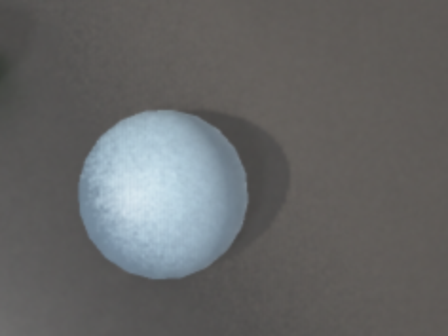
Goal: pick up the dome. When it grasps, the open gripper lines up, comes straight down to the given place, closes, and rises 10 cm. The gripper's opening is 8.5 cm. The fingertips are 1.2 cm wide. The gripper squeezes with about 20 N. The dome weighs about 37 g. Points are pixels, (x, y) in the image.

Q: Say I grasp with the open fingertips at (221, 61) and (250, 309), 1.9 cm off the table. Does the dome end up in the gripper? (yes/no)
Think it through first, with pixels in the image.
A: Way in: clear.
The fingers overlap it by 0.6 cm from their tips.
They meet a corner or a slope.
That's too steep for friction to hold.
Answer: no
